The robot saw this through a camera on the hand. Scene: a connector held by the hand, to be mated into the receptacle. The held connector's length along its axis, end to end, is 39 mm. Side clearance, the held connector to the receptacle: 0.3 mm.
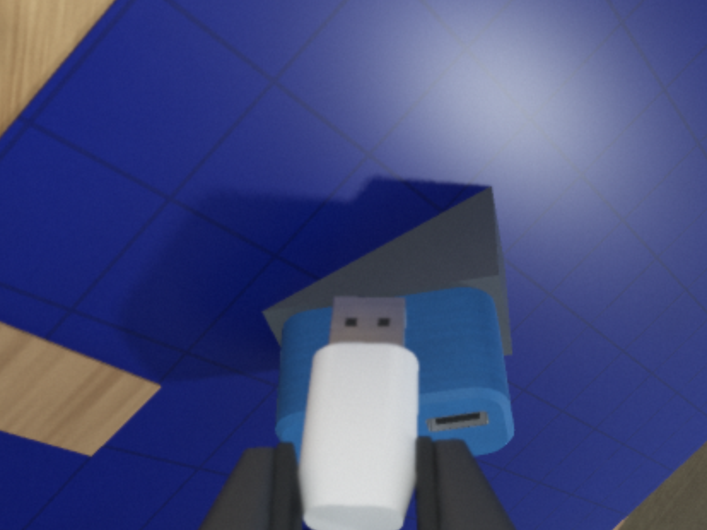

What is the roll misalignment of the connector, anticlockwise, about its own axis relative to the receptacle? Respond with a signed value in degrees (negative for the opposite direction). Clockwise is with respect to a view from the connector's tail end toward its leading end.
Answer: -11
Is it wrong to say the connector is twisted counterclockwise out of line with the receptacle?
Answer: Yes
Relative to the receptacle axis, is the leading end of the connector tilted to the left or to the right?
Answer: right
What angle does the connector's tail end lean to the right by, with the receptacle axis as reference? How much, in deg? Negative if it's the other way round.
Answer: -4
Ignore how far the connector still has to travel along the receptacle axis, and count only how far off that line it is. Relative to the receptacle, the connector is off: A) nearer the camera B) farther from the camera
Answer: A
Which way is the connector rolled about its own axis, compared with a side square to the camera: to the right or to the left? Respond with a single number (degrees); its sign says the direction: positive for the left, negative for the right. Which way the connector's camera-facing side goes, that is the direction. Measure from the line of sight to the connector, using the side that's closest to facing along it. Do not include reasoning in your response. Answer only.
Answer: 5
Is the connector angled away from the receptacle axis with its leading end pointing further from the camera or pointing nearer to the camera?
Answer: further
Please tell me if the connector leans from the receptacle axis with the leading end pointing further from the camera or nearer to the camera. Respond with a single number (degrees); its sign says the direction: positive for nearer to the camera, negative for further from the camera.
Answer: -3
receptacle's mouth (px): (457, 421)
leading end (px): (370, 305)
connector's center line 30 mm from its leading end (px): (358, 463)
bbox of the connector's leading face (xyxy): [333, 295, 405, 314]
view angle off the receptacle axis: 60 degrees
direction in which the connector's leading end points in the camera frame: [0.02, -0.69, 0.72]
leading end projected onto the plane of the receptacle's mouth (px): (369, 282)
